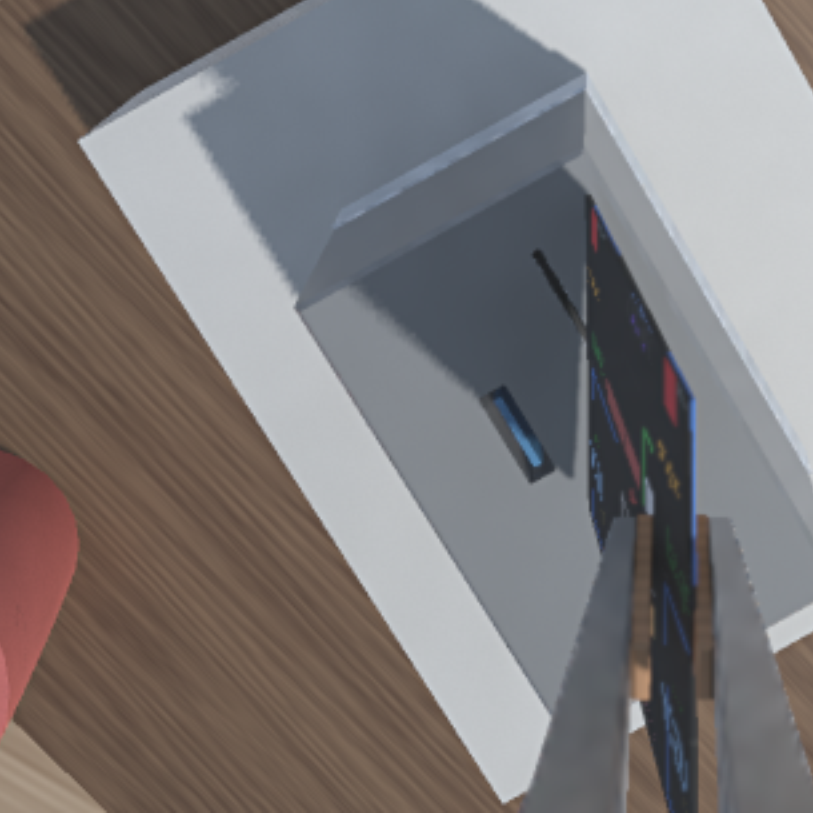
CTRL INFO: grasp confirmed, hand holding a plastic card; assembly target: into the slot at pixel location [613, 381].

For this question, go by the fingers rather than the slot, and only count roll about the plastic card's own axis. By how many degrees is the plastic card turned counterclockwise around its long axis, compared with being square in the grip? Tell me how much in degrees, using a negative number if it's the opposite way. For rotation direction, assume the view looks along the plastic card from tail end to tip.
0
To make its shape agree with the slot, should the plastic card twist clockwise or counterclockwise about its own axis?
counterclockwise
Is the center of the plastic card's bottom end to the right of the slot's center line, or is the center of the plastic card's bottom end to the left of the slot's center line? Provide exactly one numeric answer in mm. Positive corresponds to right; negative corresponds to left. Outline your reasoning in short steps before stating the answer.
Tip at x=589, y=350, slot at x=613, y=381
Gap along the axis ≈ 2.6 mm
Pushed straight in, it lands at x=589, y=343
Its miss has a component of 23.5 px left
Scale that way ≈ 5.75 px/mm
Offset = 23.5 / 5.75 = 4.1 mm
=> -4.1
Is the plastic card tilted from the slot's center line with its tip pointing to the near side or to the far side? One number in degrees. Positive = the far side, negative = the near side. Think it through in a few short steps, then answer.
Tip at x=589, y=350
50 mm back along its center line: x=637, y=489
If it were straight, that would be at x=587, y=526
The difference has a component of 31.8 px to the near side
At about 7.03 px/mm, that's 31.8 / 7.03 = 4.5 mm
Its tail end leans asin(4.5 / 50) = 5° that way, so its tip points to the far side
=> 5
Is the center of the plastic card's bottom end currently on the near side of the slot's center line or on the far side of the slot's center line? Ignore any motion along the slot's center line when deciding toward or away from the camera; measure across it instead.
near side
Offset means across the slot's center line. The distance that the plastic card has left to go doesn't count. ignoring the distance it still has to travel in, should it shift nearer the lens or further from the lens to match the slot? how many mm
further from the lens, 7.1 mm
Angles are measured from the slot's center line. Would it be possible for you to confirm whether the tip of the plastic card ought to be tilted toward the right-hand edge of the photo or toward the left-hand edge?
It ought to be tilted toward the right-hand edge.
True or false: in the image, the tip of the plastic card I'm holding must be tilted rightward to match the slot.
True
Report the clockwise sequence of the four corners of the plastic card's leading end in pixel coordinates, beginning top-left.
x=585, y=202, x=590, y=202, x=593, y=498, x=588, y=498
